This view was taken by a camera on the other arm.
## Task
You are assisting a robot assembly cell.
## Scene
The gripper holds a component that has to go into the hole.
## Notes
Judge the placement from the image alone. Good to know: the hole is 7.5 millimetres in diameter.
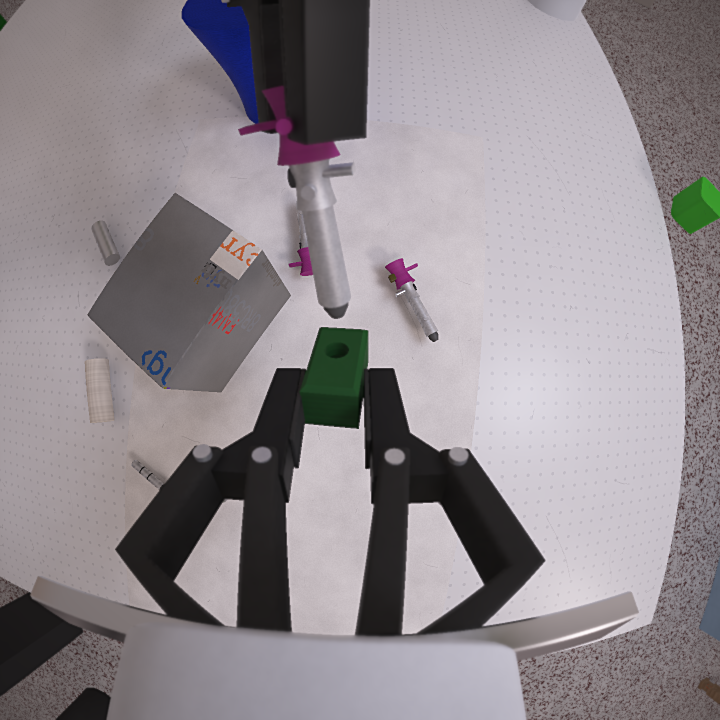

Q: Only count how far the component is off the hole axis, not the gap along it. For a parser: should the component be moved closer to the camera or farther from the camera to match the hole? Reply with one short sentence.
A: It should be moved farther from the camera.
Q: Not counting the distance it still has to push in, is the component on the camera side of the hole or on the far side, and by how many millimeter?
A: On the camera side, 6.2 mm.
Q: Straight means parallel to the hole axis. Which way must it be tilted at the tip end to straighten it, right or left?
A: left
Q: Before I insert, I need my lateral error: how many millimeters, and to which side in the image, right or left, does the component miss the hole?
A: 0.9 mm, right
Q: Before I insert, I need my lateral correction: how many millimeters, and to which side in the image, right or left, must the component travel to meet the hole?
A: 0.9 mm, left
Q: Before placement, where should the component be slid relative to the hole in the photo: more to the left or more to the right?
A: It should be slid more to the left.
